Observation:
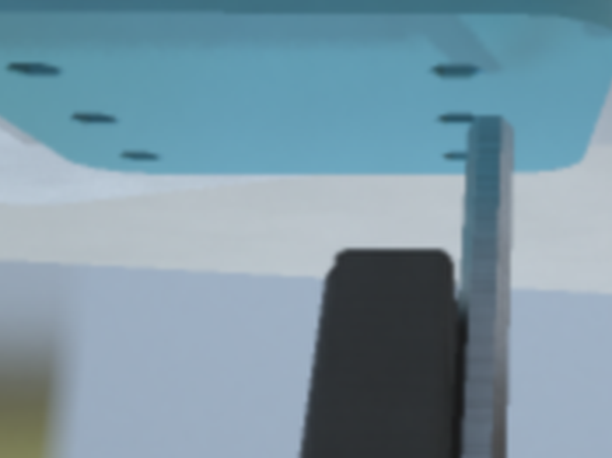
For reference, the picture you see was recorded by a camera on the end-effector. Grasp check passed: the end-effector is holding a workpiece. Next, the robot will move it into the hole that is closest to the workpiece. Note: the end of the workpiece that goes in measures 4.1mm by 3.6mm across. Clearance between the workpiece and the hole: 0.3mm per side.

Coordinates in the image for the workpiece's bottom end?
[491, 126]
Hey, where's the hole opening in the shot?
[456, 71]
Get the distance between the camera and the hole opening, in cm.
11.2 cm
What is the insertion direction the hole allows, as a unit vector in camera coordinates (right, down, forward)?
[-0.01, -0.95, 0.32]
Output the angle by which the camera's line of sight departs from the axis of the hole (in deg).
74.0 degrees
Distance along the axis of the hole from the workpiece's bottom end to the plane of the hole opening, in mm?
5 mm
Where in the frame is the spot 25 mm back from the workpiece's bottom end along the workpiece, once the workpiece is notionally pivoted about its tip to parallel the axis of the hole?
[490, 421]
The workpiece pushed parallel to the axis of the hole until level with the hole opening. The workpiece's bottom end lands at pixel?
[491, 74]
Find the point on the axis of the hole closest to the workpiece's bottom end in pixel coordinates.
[455, 123]
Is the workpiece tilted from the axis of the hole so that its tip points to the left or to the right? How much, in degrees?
right, 2.0 degrees
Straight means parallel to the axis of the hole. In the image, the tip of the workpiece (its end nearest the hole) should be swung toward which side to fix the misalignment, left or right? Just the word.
left
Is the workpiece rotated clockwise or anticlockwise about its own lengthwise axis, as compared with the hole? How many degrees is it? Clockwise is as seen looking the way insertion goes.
Hard to tell from this view: somewhere between 2.0 degrees clockwise and 34.0 degrees anticlockwise. A closer look or another angle would help.
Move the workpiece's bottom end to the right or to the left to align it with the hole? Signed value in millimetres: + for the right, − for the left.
-3
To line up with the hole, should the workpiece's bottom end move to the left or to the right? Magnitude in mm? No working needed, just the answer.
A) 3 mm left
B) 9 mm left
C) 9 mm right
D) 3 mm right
A
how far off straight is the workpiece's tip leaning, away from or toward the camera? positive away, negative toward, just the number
+25.0°
